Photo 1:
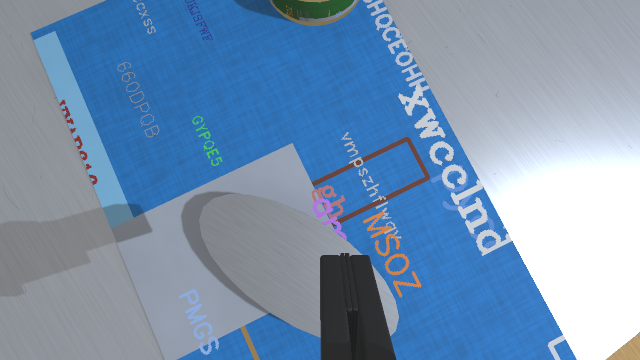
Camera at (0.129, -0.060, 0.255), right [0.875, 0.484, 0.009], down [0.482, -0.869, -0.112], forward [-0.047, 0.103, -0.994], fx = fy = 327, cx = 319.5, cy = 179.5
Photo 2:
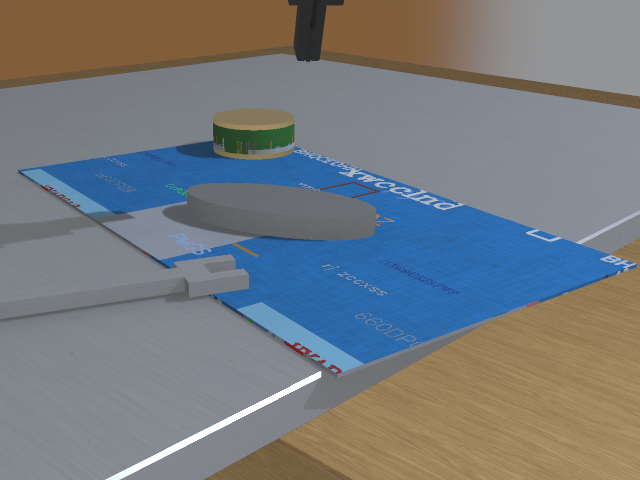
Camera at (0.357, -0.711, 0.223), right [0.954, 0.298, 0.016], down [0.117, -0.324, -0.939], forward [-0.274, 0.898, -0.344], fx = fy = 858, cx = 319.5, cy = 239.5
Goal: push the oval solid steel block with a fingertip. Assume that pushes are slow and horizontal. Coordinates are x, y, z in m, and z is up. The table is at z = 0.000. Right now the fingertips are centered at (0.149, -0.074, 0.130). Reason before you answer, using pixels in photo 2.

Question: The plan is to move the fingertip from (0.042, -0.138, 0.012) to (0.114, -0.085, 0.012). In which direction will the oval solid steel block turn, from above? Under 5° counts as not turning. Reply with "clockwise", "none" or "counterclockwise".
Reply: Center of mass: (278, 210)
Path: (150, 208) to (261, 199)
Looking along the push, its line passes 0.023 m left of the center of mass.
Pushing on the left turns it clockwise.
Answer: clockwise
